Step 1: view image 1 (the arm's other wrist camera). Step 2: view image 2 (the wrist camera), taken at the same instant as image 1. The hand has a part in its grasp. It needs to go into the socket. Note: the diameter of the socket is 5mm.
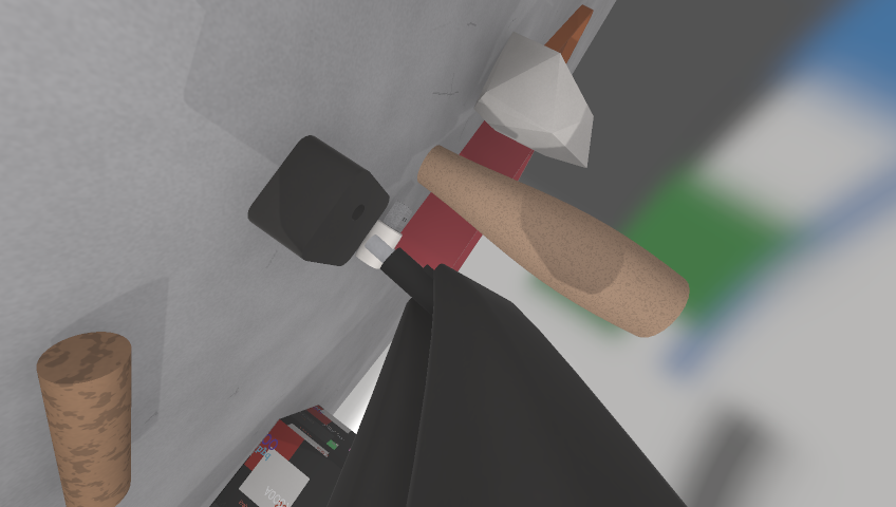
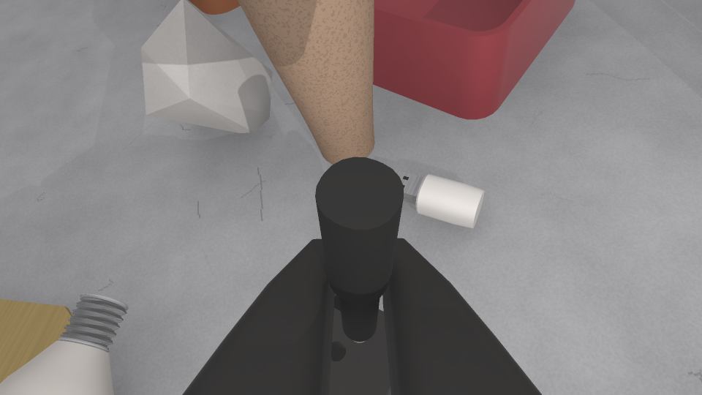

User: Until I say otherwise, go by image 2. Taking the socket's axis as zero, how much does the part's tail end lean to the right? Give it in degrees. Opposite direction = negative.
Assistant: 8

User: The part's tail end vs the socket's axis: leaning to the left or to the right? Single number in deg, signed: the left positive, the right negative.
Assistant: -8

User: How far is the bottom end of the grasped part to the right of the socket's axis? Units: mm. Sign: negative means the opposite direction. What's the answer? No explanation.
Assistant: 6.7

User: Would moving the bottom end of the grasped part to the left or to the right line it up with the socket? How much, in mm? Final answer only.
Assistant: Left, 6.7 mm

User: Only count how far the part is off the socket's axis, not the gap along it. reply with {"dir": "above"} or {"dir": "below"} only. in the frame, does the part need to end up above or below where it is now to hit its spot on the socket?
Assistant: {"dir": "below"}

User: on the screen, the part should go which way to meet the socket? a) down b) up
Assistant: a
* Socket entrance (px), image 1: [358, 212]
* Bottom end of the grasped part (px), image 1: [370, 240]
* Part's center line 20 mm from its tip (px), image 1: [424, 288]
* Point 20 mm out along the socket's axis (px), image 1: [421, 254]
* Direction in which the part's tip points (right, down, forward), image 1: [-0.75, -0.66, 0.06]
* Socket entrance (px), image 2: [336, 351]
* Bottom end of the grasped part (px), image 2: [359, 333]
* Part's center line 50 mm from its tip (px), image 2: [359, 235]
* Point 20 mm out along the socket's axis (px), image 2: [318, 327]
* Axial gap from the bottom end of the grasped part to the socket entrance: 5.0 mm
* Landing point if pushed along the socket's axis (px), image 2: [362, 339]
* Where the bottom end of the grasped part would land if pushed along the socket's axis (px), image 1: [356, 230]
